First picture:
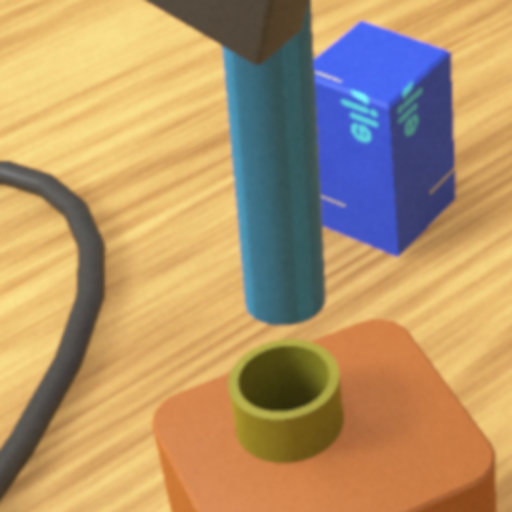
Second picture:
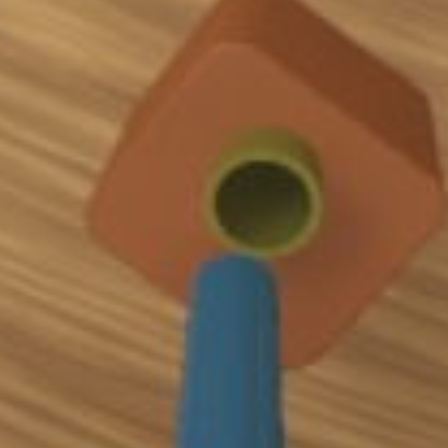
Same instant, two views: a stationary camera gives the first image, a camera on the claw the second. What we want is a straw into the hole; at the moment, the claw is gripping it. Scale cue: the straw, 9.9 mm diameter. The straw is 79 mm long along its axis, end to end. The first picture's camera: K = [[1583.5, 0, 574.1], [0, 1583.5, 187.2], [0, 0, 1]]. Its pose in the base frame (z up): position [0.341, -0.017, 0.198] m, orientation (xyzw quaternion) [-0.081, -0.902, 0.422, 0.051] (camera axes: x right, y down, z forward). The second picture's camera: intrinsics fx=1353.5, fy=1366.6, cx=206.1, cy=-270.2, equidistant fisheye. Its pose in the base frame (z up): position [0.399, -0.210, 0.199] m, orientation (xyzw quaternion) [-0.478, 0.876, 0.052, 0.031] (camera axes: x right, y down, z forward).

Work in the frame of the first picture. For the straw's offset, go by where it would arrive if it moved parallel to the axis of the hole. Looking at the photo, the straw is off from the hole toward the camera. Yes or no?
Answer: Yes
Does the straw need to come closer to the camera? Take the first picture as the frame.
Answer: No.
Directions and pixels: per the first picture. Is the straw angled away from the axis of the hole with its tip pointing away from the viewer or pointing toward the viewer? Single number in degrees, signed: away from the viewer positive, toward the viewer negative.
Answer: -3
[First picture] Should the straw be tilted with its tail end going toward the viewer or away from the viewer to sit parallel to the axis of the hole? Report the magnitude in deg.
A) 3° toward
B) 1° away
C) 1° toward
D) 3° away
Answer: A
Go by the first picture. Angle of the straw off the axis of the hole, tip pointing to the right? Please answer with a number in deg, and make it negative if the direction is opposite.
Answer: -3
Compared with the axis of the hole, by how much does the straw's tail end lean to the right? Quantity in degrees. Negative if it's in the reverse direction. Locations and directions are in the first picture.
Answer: 3
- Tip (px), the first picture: (285, 299)
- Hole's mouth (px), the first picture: (283, 378)
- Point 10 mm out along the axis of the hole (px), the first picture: (276, 323)
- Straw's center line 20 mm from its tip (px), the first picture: (276, 167)
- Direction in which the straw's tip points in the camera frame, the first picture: [-0.05, 0.81, 0.59]
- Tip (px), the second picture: (233, 292)
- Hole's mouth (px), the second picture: (262, 205)
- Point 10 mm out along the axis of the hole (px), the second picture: (257, 239)
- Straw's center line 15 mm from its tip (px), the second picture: (231, 359)
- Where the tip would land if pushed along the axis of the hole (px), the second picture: (245, 229)
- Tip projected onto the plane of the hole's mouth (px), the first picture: (298, 396)
